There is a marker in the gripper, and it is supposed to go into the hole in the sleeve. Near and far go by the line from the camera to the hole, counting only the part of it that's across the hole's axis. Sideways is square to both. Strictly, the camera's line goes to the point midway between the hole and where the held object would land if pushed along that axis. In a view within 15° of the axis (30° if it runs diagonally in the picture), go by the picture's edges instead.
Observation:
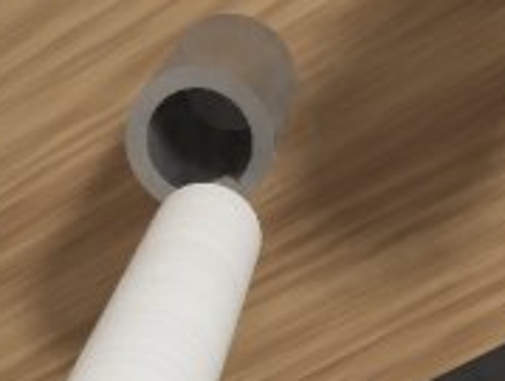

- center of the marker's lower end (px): (231, 178)
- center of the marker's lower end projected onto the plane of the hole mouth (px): (233, 173)
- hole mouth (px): (199, 142)
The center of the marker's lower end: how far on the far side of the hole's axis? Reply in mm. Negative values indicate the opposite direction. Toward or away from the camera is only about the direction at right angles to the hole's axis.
2
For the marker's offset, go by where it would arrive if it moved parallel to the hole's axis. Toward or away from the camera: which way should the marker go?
Toward the camera
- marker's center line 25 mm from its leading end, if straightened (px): (210, 226)
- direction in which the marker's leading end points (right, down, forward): [0.06, -0.47, 0.88]
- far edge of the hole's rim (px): (177, 188)
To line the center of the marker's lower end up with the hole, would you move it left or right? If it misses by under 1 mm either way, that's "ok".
left
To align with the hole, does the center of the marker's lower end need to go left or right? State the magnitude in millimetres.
7 mm left
